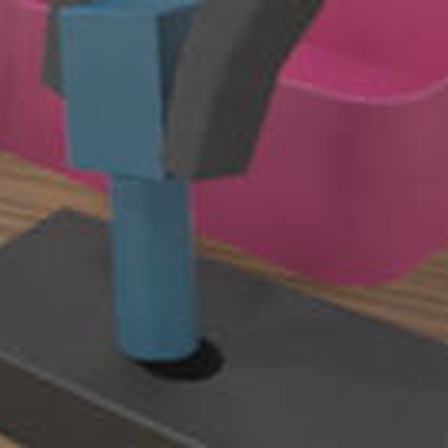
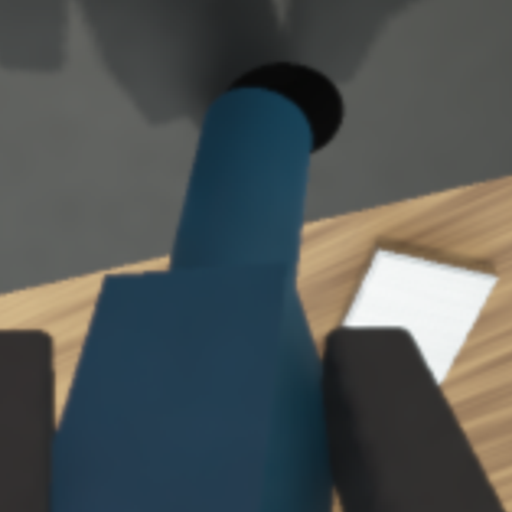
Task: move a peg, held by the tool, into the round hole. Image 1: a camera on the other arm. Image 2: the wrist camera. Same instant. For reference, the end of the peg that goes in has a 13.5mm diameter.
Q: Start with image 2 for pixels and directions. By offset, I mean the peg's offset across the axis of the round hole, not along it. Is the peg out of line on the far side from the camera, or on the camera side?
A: On the far side from the camera, 1.5 mm.
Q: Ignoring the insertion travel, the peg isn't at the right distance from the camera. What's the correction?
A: Bring it closer to the camera.
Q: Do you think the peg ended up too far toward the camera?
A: No
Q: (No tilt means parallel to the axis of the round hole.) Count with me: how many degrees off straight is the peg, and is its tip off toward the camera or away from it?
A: 4 degrees, away from the camera.
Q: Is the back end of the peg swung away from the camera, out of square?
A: No
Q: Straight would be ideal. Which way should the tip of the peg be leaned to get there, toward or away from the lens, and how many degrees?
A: Toward the lens, 4°
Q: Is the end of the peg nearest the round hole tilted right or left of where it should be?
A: right
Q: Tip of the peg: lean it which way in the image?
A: Left
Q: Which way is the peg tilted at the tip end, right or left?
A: Right
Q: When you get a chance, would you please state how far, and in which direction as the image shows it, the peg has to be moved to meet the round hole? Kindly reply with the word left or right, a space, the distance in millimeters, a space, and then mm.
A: right 3.5 mm
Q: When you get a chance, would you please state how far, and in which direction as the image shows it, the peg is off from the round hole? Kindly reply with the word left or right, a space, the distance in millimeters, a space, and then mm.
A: left 3.5 mm
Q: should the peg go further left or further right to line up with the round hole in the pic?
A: further right
